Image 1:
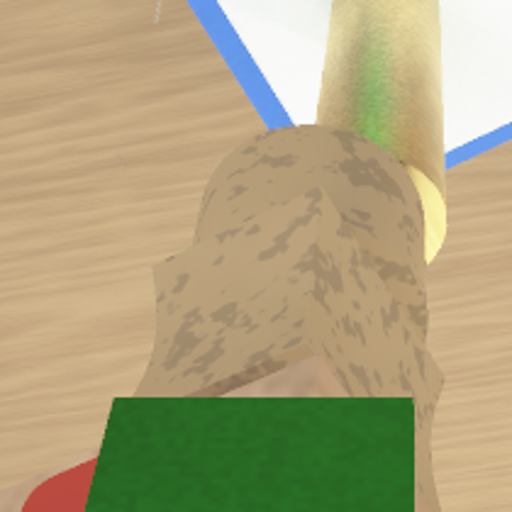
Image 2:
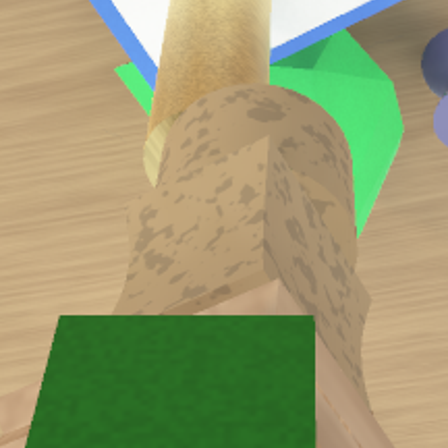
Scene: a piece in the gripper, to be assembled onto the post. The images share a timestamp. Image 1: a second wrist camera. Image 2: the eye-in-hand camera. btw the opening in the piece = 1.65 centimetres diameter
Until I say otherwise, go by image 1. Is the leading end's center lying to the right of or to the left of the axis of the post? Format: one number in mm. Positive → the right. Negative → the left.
-6
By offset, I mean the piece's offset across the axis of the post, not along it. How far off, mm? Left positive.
6 mm
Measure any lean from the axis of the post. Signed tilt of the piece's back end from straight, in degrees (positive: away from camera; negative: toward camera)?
+2°
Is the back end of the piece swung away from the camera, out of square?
Yes
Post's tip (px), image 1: (374, 222)
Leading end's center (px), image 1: (313, 224)
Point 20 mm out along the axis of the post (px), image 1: (368, 327)
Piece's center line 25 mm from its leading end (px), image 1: (299, 369)
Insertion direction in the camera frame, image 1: [0.01, -0.61, 0.79]
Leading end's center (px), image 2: (257, 168)
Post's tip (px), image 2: (205, 162)
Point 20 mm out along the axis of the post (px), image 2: (196, 262)
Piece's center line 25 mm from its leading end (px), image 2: (249, 292)
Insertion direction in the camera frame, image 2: [-0.01, -0.67, 0.74]
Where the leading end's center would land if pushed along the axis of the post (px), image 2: (257, 163)
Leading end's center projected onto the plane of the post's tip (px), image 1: (313, 219)
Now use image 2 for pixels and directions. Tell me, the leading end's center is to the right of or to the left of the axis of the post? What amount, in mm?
Right, 6 mm
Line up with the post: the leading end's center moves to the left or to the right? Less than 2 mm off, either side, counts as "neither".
Left
